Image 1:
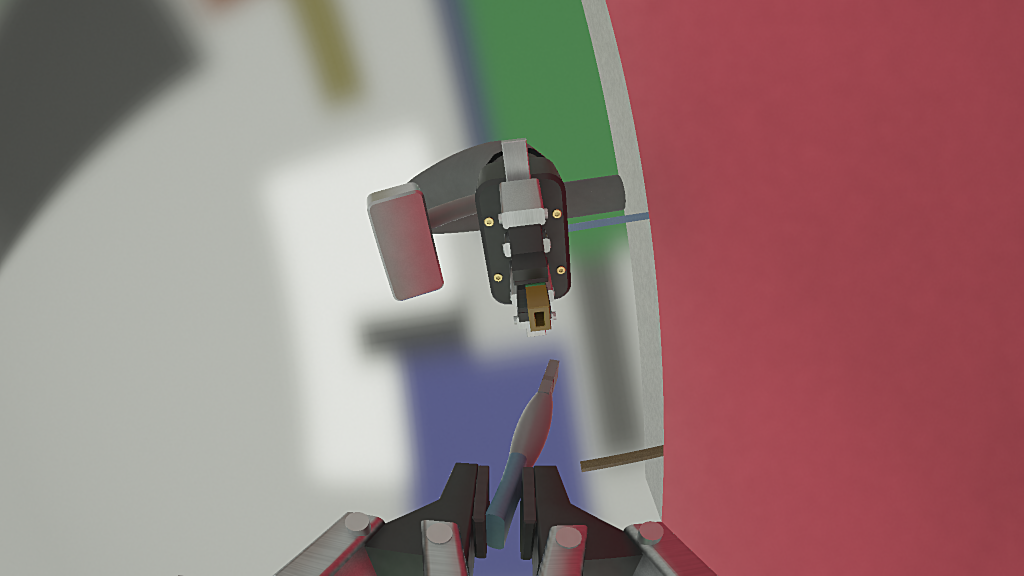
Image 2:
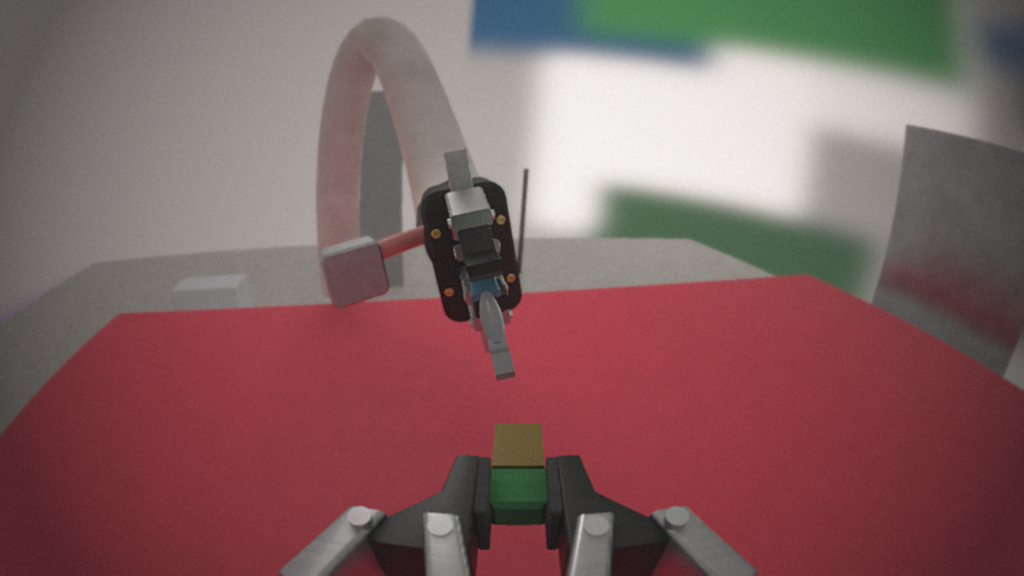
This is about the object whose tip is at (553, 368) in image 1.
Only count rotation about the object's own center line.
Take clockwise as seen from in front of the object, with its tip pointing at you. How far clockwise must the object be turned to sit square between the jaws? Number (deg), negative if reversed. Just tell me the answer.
0
